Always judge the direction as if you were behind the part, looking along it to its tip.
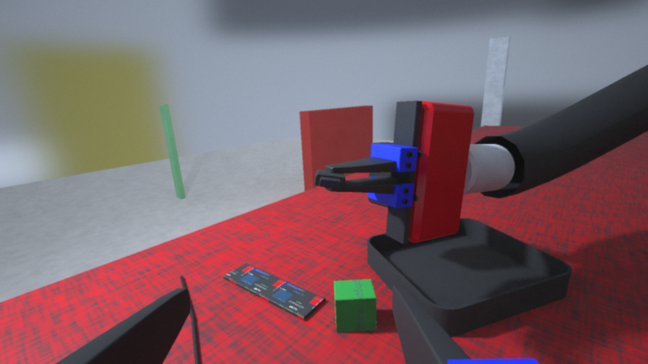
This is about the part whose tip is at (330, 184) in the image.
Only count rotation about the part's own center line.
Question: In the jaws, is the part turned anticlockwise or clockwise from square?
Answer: anticlockwise
